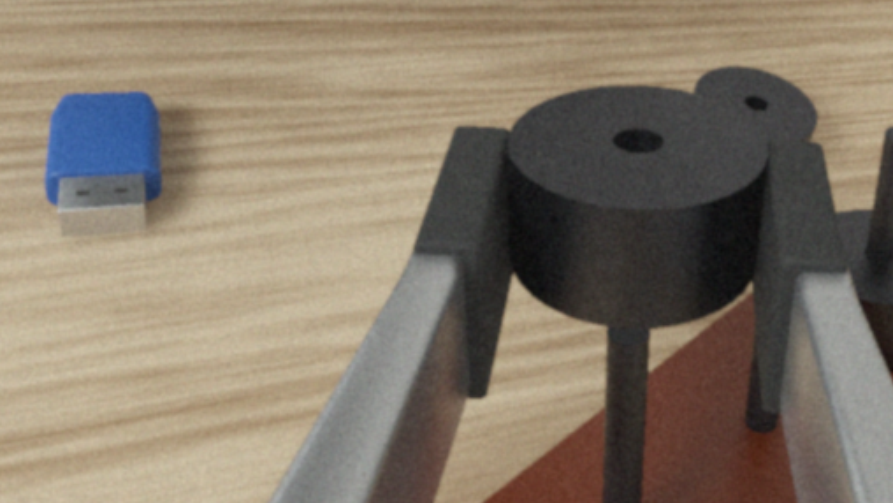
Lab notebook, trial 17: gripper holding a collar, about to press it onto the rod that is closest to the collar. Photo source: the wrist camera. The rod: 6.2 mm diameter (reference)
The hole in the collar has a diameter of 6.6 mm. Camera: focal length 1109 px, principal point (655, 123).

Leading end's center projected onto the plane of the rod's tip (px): (630, 338)
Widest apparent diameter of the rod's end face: 44 px
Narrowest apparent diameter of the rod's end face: 28 px
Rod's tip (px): (628, 331)
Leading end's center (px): (633, 253)
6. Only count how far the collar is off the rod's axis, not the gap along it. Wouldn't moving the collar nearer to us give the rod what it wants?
No
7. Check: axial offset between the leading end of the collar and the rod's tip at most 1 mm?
No
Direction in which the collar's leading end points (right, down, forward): [-0.05, 0.89, 0.46]
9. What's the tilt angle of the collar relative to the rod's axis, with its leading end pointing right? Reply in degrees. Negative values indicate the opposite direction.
-0.2
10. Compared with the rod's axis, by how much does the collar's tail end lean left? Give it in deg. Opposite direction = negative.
-0.2
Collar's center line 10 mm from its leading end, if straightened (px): (635, 191)
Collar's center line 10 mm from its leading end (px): (636, 190)
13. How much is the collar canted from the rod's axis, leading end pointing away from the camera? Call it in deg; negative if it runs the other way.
-1.4
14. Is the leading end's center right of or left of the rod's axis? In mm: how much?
0.2 mm right
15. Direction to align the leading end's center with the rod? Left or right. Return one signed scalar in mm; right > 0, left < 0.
-0.2
